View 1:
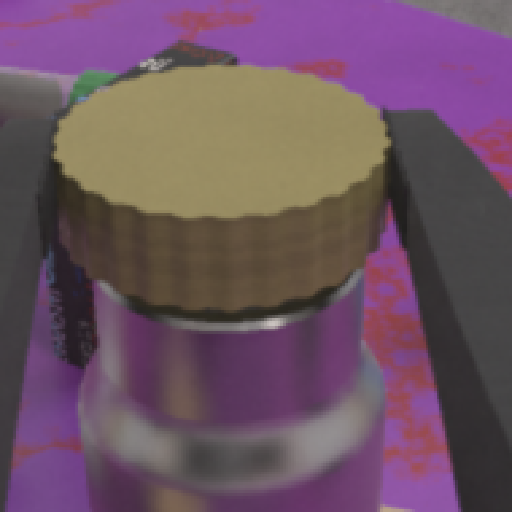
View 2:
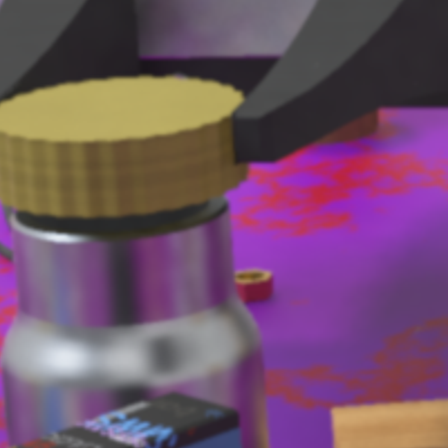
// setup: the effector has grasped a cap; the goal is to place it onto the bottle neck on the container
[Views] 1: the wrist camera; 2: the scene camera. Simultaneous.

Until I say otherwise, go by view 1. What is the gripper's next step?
It's lined up and straight, so guide it straight on.
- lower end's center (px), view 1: (223, 218)
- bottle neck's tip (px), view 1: (228, 247)
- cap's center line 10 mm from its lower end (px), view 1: (221, 156)
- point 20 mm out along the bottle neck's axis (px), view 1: (225, 123)
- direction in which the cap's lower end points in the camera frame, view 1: [0.01, 0.92, 0.39]
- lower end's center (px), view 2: (121, 181)
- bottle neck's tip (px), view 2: (120, 206)
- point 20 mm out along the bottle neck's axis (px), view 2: (111, 99)
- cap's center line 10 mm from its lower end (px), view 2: (117, 127)
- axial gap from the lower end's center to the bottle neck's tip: 5 mm
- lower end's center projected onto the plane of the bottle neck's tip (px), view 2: (123, 207)
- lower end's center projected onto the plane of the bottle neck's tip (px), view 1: (223, 246)
